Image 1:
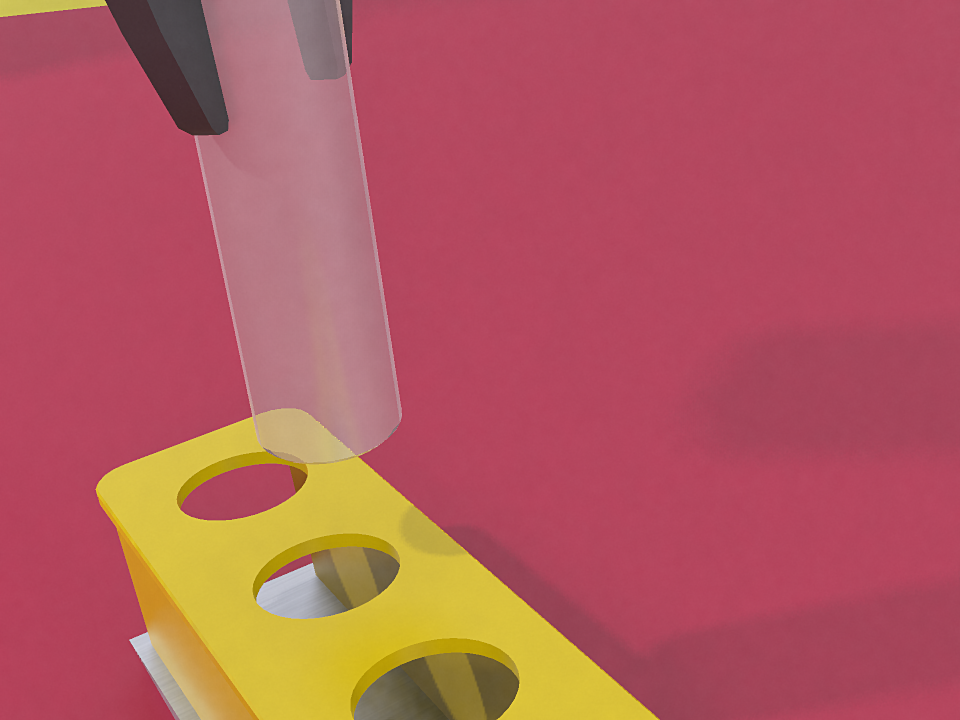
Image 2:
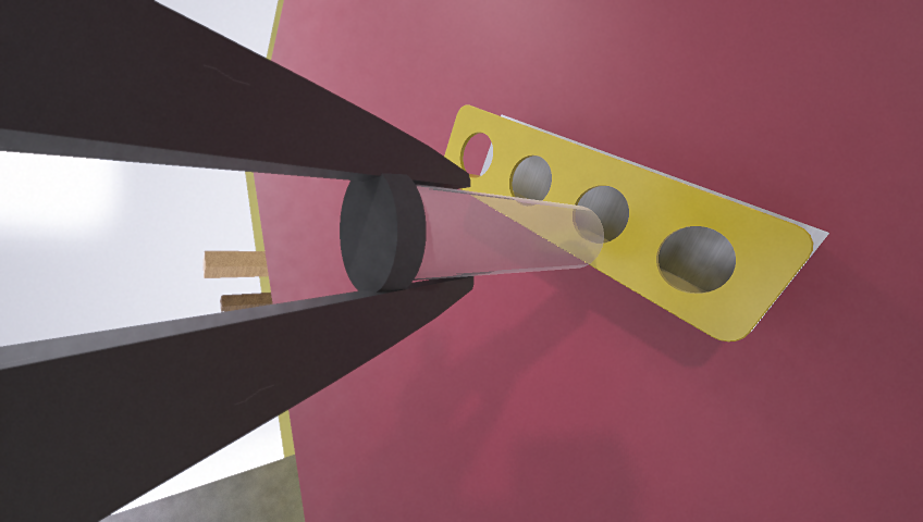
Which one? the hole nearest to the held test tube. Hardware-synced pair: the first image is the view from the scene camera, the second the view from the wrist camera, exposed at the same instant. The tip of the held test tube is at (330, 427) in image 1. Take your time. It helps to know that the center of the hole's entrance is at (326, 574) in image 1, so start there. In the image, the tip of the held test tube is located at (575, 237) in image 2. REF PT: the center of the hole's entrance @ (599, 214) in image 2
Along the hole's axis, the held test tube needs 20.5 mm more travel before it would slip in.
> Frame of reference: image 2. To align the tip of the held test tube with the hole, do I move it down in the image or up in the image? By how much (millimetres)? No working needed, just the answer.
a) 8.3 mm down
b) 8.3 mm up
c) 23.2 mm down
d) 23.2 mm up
b

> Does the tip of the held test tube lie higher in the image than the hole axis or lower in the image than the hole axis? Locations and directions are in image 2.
lower

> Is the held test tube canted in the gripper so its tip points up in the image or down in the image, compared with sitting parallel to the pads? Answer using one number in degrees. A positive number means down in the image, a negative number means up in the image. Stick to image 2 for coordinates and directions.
3

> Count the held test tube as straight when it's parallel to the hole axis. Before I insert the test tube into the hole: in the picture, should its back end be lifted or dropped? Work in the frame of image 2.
Dropped

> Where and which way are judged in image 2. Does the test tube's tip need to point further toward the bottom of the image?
No

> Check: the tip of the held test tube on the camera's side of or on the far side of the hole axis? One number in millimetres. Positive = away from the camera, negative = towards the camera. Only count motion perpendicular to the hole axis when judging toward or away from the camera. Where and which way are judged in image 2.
-1.1

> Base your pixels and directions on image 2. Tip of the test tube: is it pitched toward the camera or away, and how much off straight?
Toward, 5°

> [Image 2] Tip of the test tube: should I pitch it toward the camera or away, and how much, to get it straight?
Away, 5°

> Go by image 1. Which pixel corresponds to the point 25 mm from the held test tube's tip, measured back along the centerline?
(303, 276)

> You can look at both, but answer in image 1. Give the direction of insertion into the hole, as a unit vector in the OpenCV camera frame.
[0.16, 0.89, 0.42]

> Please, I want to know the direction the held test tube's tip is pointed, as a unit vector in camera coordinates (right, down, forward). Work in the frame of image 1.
[0.10, 0.86, 0.49]

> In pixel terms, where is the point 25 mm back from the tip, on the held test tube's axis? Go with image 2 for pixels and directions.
(530, 235)

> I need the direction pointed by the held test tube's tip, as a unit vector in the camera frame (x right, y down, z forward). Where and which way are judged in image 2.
[0.76, -0.03, 0.65]

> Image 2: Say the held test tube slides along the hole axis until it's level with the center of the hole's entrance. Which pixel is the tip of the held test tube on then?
(600, 236)

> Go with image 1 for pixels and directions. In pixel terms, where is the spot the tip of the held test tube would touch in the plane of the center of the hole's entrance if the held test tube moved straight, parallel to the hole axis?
(356, 544)
